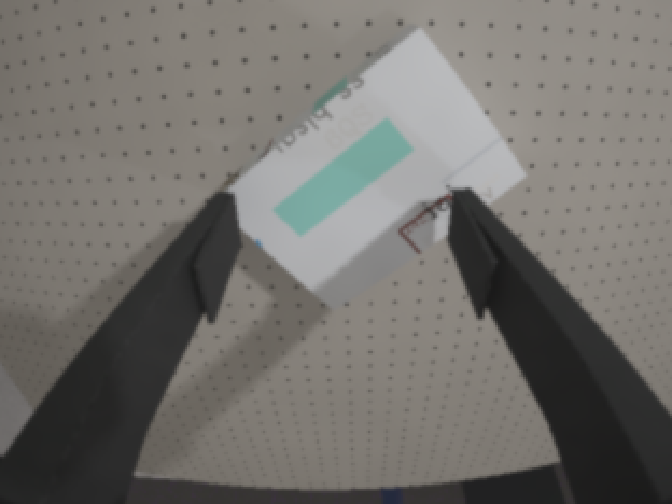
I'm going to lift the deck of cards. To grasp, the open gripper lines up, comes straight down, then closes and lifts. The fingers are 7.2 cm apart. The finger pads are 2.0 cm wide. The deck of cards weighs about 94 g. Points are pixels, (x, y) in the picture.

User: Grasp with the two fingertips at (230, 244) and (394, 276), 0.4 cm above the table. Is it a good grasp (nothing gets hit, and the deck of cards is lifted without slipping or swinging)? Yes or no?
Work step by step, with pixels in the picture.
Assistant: Way in: clear.
The fingers overlap it by 1.5 cm from their tips.
They meet a corner or a slope.
That's too steep for friction to hold.
Answer: No
